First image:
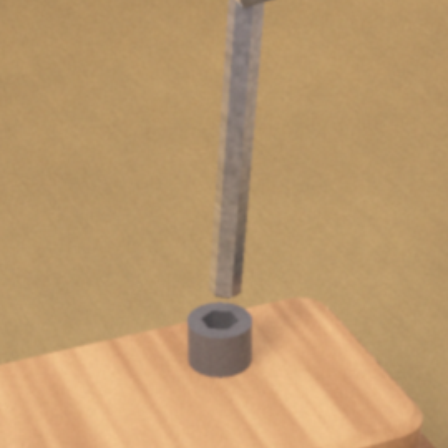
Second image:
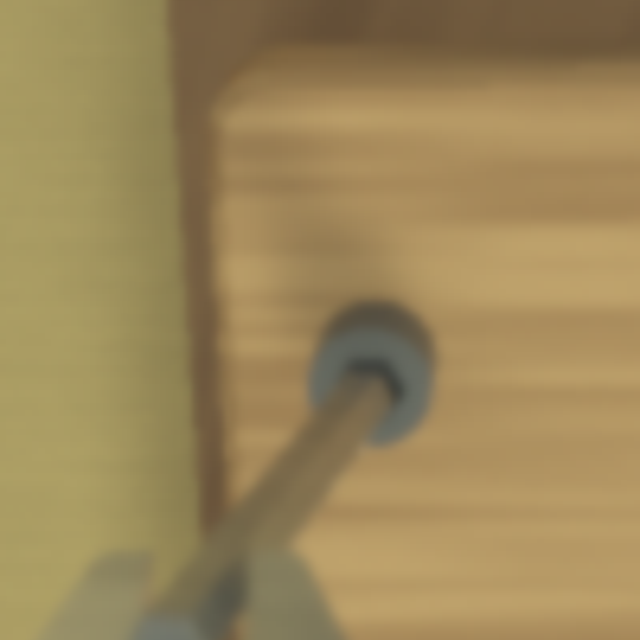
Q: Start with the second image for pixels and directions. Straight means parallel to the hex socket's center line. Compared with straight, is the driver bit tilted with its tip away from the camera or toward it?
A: It's tilted with its tip away from the camera.

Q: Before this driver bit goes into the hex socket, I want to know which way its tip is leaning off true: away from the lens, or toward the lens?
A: Away from the lens

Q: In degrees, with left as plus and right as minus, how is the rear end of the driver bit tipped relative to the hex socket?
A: +7°

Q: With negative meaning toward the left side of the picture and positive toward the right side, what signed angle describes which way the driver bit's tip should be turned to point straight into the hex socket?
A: -7°

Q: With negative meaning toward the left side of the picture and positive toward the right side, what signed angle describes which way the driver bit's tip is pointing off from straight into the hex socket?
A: +7°
